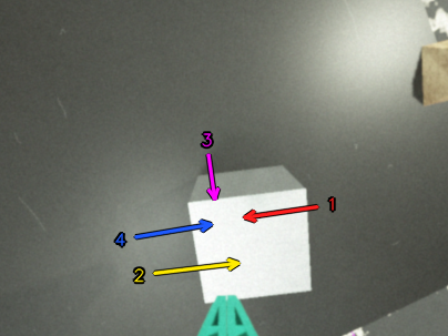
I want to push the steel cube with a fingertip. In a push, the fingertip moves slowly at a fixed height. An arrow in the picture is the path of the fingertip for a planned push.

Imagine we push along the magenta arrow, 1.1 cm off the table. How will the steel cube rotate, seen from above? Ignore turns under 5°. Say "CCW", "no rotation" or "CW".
CCW
